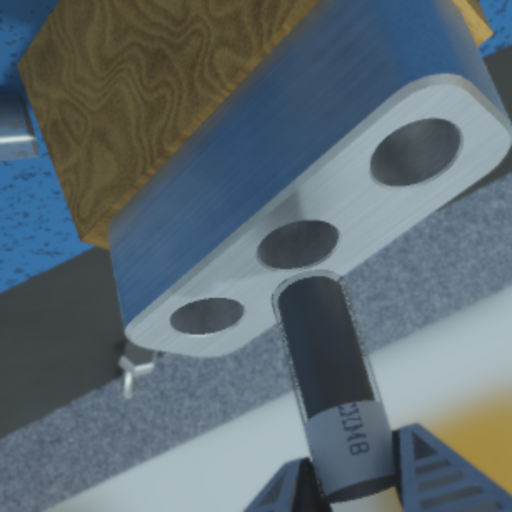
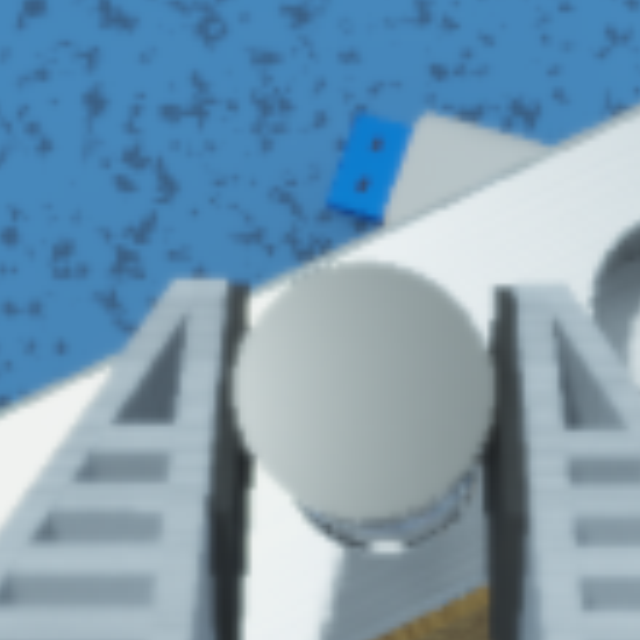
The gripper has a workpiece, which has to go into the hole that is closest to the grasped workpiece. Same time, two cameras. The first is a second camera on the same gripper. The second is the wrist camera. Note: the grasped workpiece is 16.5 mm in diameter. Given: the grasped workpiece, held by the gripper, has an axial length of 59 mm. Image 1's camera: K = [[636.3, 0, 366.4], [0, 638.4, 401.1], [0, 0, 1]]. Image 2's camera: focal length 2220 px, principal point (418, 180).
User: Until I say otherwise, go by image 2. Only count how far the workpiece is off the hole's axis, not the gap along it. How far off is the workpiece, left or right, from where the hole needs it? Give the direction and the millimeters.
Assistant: 0.6 mm right
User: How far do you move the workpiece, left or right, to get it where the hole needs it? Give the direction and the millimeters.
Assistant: 0.6 mm left
